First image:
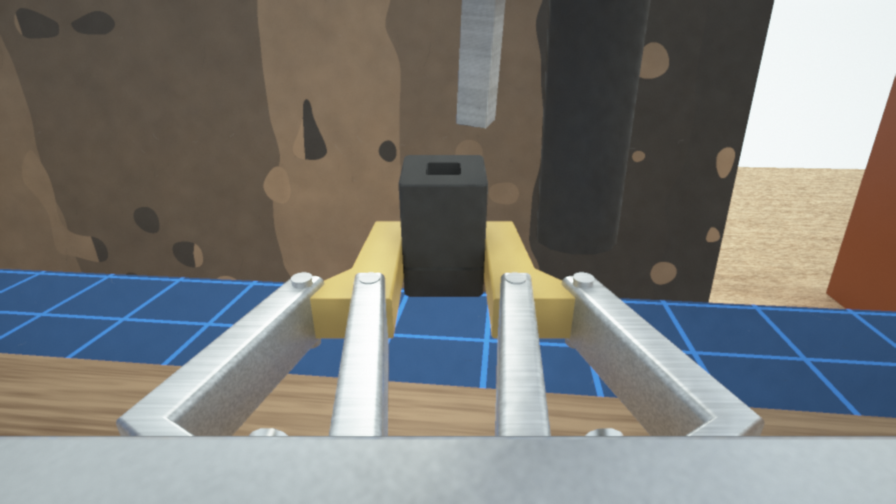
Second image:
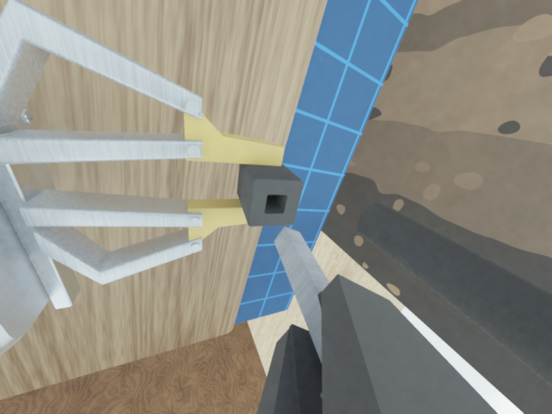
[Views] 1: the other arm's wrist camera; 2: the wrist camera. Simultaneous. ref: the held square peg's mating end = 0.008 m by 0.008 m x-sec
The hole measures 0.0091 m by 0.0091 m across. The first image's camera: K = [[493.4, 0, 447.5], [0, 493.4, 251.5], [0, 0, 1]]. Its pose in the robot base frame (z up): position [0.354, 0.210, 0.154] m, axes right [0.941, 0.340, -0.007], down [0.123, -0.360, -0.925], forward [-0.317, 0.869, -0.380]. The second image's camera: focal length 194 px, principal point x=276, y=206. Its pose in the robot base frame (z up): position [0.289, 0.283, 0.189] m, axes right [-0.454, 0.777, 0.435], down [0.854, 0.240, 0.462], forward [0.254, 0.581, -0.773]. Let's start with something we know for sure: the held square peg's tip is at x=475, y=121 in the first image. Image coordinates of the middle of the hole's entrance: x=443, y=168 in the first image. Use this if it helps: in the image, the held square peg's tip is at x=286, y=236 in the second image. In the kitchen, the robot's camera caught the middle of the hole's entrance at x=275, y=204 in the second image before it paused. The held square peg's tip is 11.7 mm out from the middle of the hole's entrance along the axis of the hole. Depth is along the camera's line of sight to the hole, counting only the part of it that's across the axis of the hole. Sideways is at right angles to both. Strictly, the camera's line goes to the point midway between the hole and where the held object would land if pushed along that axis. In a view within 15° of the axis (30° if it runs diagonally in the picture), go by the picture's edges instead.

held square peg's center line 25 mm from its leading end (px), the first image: x=483, y=14
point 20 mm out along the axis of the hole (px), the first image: x=443, y=90
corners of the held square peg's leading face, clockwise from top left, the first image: x=455, y=124, x=466, y=115, x=495, y=119, x=485, y=128
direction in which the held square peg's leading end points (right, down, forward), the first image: [-0.04, 0.84, 0.54]
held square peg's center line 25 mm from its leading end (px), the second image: x=313, y=290
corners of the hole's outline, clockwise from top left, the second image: x=267, y=194, x=287, y=194, x=283, y=213, x=264, y=213
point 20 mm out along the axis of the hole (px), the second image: x=294, y=231
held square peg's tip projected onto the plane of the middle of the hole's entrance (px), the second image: x=277, y=220
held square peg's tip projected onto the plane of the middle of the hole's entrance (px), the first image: x=474, y=165
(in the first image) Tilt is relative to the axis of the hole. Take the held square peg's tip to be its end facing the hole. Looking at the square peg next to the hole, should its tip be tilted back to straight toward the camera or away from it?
Its tip should be tilted back toward the camera.
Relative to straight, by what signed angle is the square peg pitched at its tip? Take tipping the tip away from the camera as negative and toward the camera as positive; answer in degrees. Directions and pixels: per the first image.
-2°
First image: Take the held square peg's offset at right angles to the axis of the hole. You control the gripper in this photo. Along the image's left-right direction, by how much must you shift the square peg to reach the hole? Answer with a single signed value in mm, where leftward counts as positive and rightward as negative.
+8.2 mm
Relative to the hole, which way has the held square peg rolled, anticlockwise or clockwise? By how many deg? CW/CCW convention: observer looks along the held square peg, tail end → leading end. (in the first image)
clockwise, 21 degrees
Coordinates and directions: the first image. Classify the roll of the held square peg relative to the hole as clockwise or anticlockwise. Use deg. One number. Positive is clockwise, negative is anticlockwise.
21
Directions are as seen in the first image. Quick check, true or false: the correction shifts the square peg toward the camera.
True
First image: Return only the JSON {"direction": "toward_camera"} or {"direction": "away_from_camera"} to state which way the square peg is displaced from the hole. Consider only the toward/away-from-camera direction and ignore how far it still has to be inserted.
{"direction": "away_from_camera"}
